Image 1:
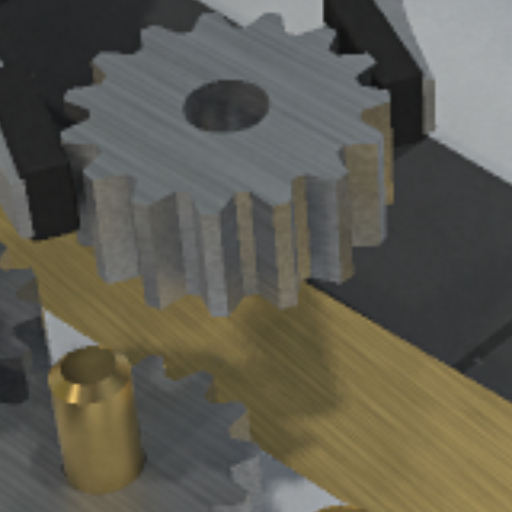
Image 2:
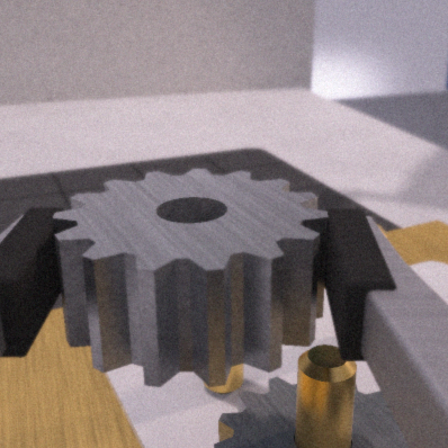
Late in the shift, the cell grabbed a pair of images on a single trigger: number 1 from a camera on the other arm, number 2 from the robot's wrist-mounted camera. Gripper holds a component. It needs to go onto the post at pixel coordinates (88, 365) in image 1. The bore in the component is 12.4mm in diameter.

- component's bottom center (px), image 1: [236, 207]
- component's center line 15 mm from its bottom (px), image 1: [228, 128]
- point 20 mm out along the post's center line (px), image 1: [71, 264]
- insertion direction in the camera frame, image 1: [-0.03, 0.79, 0.61]
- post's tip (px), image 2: [327, 355]
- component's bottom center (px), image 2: [194, 307]
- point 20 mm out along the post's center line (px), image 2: [332, 266]
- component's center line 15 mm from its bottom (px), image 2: [192, 231]
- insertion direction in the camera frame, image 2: [0.00, 0.94, 0.33]
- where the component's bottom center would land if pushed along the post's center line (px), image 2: [196, 378]
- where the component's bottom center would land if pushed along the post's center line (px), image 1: [243, 283]
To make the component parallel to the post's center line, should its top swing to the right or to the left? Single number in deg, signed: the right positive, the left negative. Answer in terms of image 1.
0
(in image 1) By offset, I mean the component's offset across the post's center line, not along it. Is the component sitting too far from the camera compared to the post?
Yes
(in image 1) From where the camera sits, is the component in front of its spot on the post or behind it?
behind
